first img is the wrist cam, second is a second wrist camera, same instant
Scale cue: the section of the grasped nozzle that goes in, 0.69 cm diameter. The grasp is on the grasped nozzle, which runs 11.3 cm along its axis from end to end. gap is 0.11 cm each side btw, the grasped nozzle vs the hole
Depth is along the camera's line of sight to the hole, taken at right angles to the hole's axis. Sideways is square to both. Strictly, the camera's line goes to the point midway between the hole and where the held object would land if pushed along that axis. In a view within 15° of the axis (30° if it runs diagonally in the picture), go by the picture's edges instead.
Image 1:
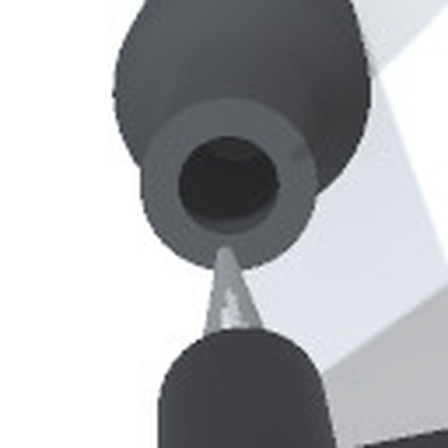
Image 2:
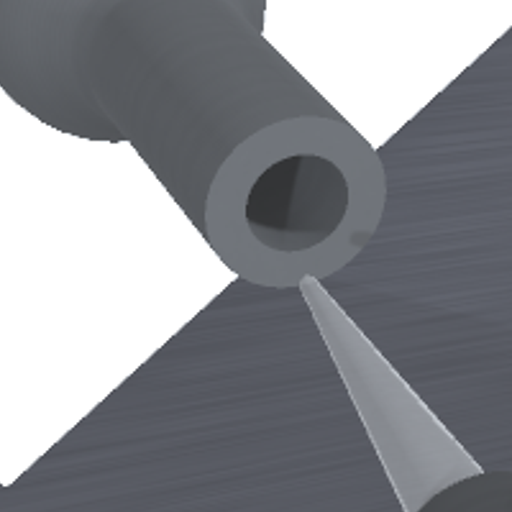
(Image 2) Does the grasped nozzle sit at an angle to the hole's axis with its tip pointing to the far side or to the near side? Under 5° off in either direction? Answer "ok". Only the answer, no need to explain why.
ok

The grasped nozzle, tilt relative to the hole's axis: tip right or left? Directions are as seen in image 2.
right

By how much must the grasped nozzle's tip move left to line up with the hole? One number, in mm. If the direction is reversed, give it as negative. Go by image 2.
-3.7

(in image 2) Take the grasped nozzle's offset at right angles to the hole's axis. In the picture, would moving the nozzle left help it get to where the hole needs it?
No
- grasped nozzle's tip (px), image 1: (225, 254)
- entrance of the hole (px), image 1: (228, 185)
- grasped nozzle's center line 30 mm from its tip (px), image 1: (239, 386)
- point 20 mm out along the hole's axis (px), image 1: (220, 239)
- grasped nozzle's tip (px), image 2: (307, 282)
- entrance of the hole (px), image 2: (297, 203)
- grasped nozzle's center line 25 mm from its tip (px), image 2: (426, 464)
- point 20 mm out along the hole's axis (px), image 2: (392, 310)
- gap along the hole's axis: 10.5 mm
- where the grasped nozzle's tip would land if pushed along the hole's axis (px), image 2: (261, 227)
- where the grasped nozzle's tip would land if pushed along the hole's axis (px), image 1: (229, 225)
